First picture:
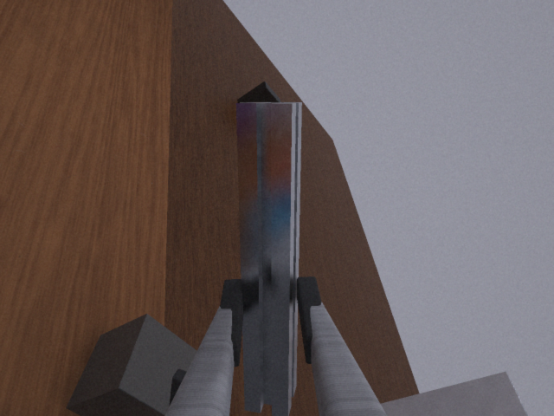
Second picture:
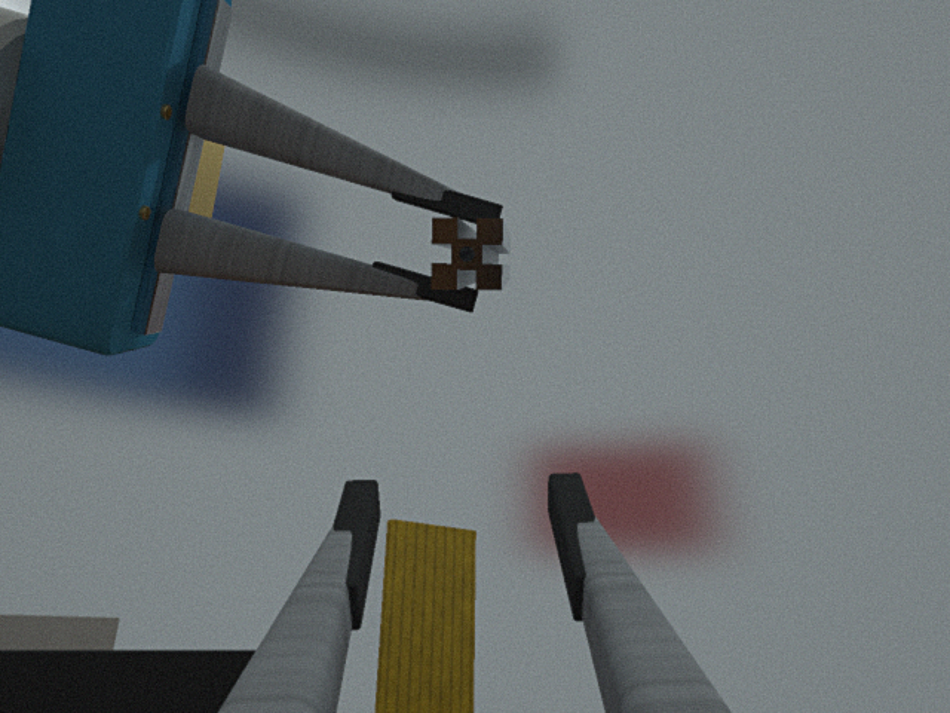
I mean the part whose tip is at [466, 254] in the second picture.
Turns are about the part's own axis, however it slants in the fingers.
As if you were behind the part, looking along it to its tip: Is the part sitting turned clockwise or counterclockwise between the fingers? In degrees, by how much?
clockwise, 15°
